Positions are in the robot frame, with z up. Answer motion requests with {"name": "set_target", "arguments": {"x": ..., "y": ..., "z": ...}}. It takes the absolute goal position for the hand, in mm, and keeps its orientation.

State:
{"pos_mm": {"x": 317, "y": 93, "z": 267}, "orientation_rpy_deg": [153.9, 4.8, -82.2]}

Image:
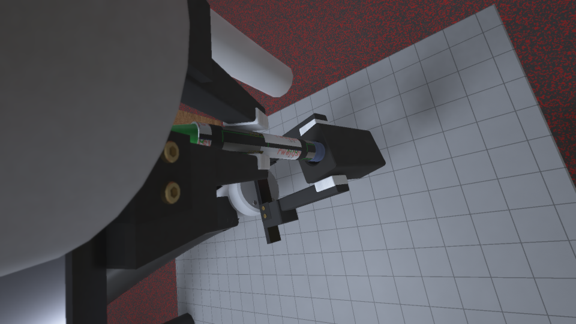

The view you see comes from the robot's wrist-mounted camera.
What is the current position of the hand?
{"x": 317, "y": 93, "z": 267}
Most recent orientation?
[153.9, 4.8, -82.2]
